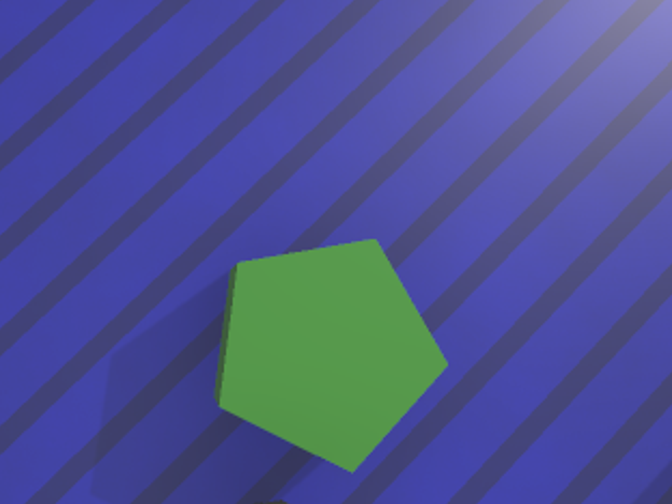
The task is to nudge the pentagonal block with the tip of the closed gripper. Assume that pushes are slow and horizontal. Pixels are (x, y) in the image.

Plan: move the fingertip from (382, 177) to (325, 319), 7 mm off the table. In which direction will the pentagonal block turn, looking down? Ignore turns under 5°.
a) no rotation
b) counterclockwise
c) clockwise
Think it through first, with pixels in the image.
In the image, it goes mostly down.
The center of mass is at (317, 346). Projected to the push's height, it's at (313, 345).
The push's line passes through the center of mass.
Pushing down, through the center of mass, slides it with almost no turn.
Answer: a
